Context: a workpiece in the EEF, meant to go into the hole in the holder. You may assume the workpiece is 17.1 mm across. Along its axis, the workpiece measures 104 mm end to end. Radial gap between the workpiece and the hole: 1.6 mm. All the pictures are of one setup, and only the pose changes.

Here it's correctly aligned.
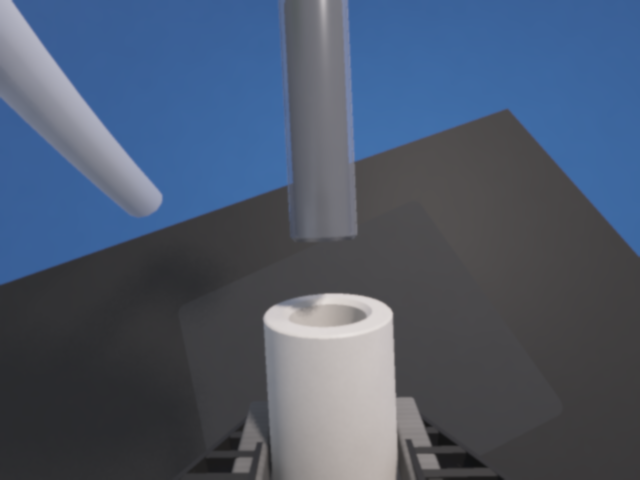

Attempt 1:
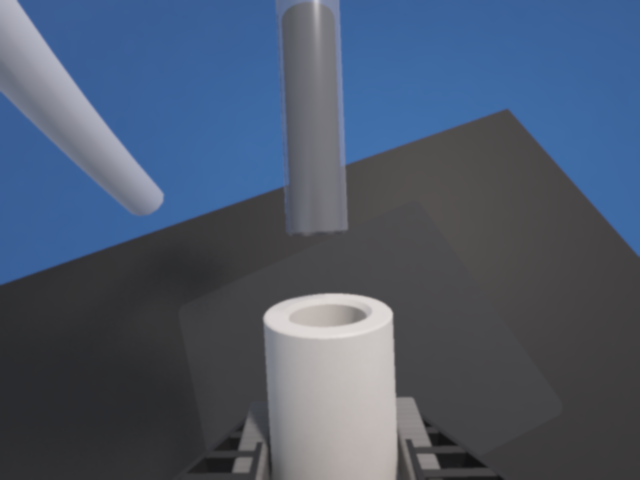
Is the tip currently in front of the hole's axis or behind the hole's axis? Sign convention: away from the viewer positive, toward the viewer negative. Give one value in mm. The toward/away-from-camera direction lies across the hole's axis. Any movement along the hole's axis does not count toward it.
+7
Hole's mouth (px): [327, 310]
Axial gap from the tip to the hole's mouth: 20 mm

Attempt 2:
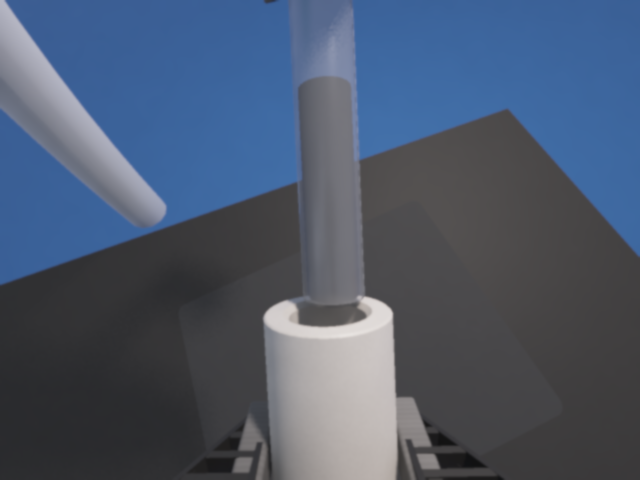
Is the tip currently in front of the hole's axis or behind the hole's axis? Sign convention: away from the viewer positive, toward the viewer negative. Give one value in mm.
+6
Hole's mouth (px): [327, 310]
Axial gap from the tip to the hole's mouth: 1 mm

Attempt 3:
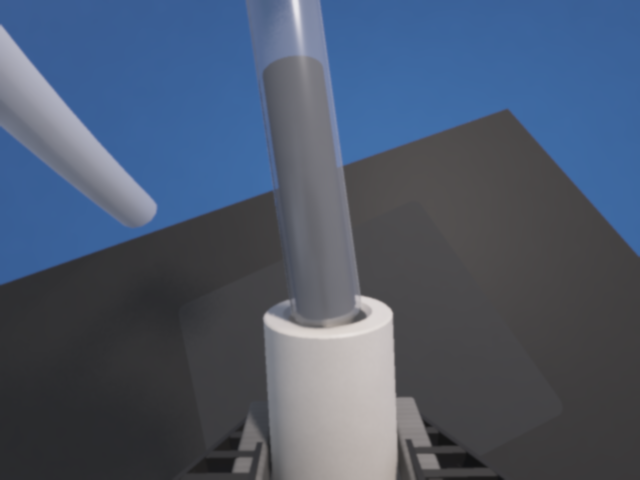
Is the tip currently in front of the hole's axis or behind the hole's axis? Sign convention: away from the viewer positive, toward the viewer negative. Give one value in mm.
-5
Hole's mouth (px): [327, 310]
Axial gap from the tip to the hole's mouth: 1 mm

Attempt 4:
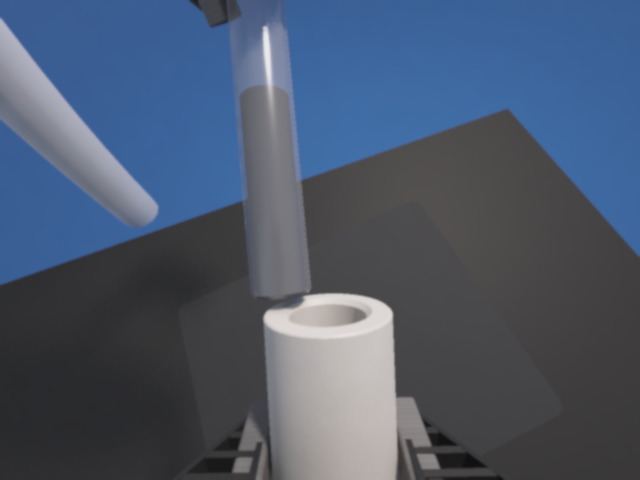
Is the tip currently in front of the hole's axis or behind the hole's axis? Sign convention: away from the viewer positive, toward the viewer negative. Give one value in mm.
+8
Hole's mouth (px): [327, 310]
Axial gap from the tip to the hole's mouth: 3 mm

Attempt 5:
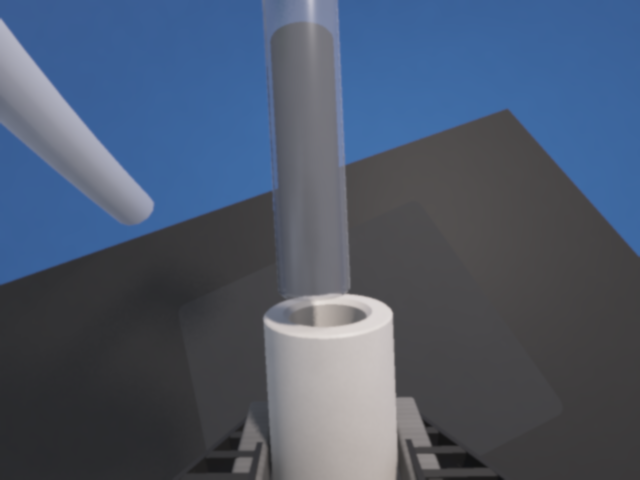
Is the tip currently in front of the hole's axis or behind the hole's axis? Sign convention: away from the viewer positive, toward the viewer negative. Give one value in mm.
-6
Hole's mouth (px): [327, 310]
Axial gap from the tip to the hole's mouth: 7 mm

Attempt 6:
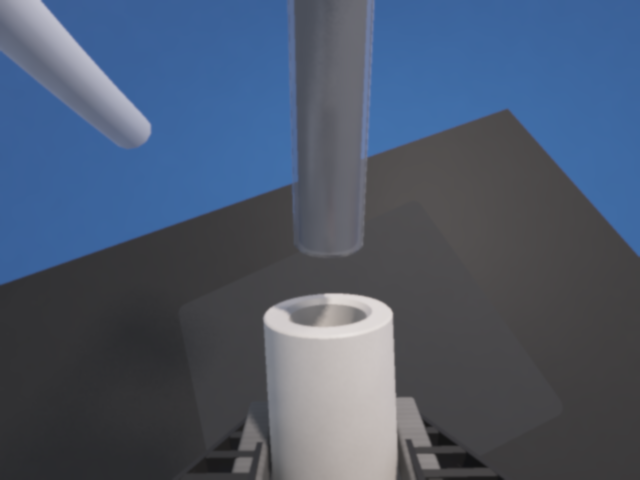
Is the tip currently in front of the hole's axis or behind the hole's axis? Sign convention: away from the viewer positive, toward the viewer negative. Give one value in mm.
-2
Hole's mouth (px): [327, 310]
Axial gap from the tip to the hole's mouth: 17 mm

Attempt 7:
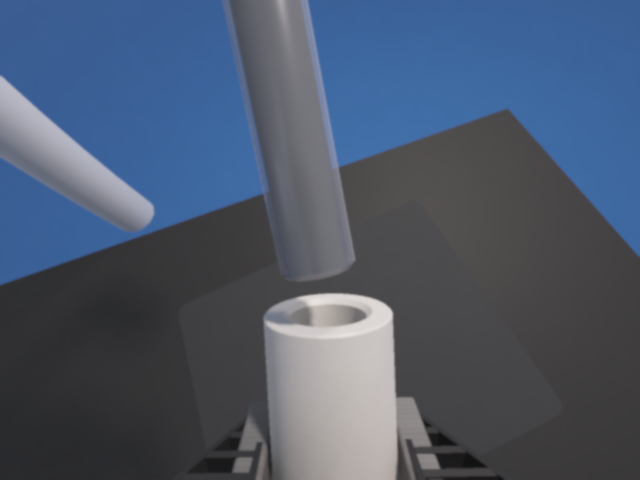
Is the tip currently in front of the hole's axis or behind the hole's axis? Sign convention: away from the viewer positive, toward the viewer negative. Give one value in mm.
-9
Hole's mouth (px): [327, 310]
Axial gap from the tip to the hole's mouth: 12 mm
